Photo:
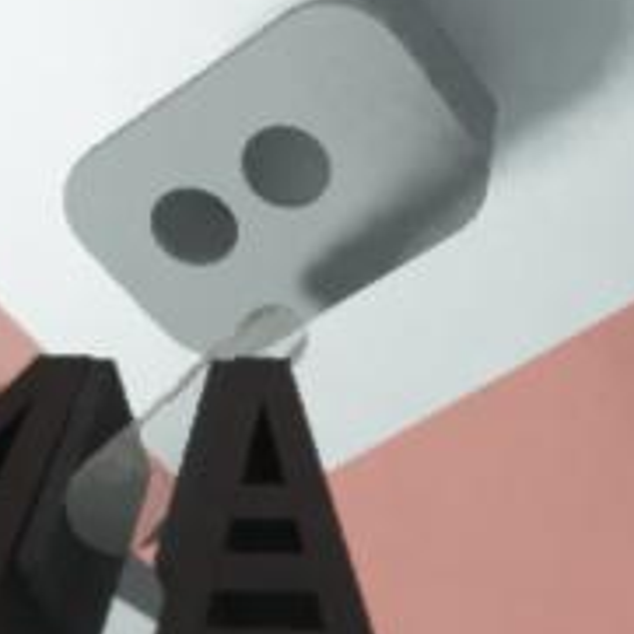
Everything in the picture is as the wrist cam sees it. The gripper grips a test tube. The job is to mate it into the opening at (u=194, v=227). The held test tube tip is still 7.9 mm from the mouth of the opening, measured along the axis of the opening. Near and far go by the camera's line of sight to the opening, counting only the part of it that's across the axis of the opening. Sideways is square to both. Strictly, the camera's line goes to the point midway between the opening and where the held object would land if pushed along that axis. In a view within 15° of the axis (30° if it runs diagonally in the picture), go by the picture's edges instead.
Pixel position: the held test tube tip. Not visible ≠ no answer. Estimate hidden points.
(276, 335)
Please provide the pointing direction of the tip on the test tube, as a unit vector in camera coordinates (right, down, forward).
[0.02, -0.23, 0.97]
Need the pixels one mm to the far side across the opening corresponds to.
6.9
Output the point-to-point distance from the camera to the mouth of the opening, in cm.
16.8 cm
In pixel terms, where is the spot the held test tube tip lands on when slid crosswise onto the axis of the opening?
(178, 257)
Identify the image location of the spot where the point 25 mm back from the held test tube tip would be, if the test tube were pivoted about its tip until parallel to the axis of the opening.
(233, 457)
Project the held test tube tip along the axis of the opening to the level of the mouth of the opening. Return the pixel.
(287, 303)
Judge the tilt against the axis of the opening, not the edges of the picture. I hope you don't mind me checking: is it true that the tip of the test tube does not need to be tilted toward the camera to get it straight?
No
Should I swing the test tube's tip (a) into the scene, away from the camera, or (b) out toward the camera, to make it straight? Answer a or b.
b
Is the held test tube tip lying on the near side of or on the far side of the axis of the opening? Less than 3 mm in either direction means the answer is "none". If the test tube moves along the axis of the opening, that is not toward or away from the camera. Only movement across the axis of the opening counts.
far side
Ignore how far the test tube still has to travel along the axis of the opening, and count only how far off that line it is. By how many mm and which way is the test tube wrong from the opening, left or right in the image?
14.3 mm right
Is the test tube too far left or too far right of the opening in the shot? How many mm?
Right, 14.3 mm
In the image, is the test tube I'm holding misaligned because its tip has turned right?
Yes
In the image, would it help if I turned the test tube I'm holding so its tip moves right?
No
